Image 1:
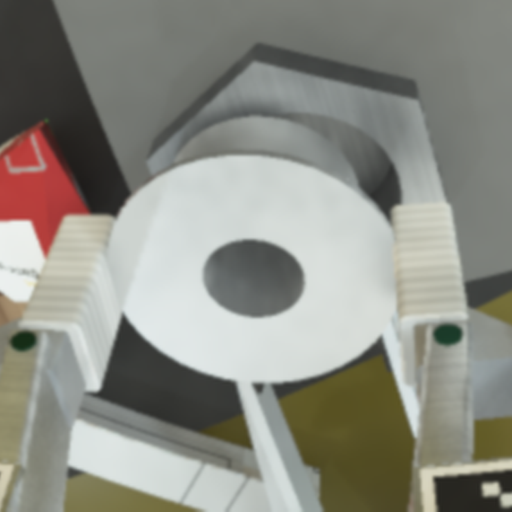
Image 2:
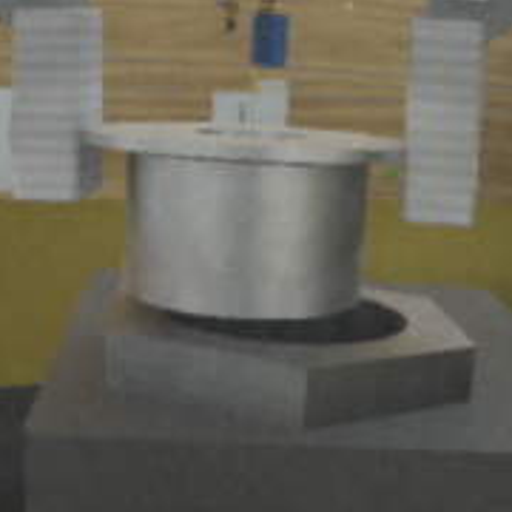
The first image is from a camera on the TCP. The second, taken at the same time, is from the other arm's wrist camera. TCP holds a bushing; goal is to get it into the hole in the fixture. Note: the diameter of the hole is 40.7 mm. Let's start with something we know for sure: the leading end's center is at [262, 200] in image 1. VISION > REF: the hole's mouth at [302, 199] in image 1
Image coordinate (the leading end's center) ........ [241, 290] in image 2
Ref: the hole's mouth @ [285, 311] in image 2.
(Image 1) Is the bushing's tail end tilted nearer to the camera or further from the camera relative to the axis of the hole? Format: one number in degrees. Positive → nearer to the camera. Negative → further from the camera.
0
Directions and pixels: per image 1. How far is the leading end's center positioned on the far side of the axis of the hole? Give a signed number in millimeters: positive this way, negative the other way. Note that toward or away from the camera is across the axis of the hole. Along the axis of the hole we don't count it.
-0.5
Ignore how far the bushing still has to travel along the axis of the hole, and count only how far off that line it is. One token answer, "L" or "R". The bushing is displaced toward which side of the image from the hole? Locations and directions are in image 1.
L
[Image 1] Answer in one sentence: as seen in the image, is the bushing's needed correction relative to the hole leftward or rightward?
Its needed correction is rightward.
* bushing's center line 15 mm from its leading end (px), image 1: [257, 243]
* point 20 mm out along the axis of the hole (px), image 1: [298, 257]
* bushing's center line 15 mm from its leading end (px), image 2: [246, 200]
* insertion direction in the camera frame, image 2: [-0.04, 0.94, 0.34]
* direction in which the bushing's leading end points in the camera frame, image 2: [-0.04, 0.94, 0.34]
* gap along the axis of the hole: 2.5 mm
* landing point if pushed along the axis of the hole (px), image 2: [240, 304]
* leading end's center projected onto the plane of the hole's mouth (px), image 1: [263, 193]
